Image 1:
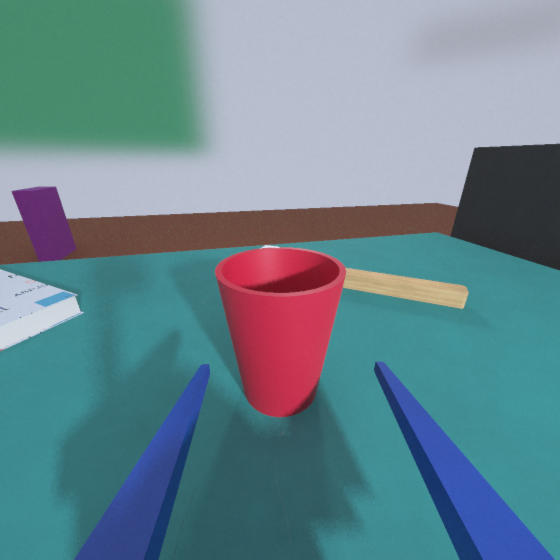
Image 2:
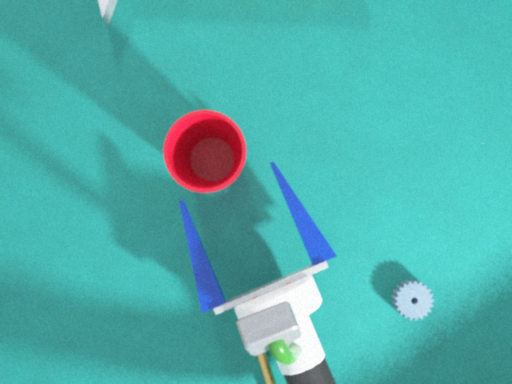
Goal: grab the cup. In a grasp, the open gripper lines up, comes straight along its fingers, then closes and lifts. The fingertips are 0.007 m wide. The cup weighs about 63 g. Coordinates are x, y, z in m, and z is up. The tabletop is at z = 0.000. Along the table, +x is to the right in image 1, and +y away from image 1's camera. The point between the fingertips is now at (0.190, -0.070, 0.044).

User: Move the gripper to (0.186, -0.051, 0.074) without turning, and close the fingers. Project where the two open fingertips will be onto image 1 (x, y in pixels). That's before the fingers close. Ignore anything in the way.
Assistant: (204, 305) and (364, 303)

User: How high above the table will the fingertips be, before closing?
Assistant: 0.074 m

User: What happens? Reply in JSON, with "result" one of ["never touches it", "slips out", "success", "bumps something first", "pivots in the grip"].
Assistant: {"result": "success"}

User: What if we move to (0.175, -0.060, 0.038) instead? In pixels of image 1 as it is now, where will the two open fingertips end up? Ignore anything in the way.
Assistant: (189, 364) and (342, 362)

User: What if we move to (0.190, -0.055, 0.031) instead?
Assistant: (216, 367) and (363, 365)
